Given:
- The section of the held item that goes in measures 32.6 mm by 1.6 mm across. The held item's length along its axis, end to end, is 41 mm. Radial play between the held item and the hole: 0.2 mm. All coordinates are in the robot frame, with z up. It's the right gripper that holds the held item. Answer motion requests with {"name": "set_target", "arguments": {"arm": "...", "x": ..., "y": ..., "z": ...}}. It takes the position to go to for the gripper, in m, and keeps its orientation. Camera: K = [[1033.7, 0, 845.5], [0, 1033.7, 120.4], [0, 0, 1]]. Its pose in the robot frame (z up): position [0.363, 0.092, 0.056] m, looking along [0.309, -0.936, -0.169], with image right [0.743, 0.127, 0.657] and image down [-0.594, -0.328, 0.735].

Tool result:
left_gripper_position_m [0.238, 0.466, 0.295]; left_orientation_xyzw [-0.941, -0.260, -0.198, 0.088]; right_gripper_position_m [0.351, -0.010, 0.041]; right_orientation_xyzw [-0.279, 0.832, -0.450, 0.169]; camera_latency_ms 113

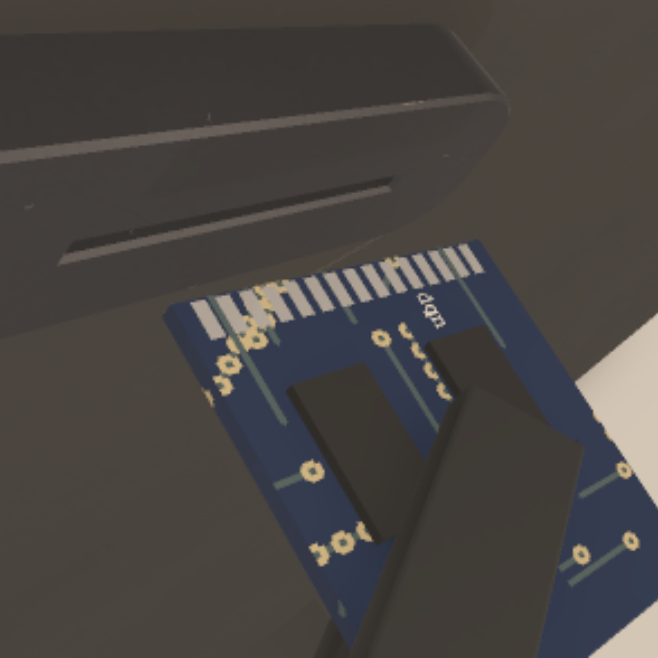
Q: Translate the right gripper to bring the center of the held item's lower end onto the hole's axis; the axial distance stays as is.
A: {"name": "set_target", "arguments": {"arm": "right", "x": 0.348, "y": -0.010, "z": 0.041}}
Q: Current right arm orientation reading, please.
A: [-0.279, 0.832, -0.450, 0.169]
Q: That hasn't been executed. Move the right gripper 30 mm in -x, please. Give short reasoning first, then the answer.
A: Now at [0.351, -0.010, 0.041]
Move by [-0.030, 0.000, 0.000]
x: 0.351 - 0.030 = 0.321
y: -0.010 + 0.000 = -0.010
z: 0.041 + 0.000 = 0.041
=> {"name": "set_target", "arguments": {"arm": "right", "x": 0.321, "y": -0.010, "z": 0.041}}
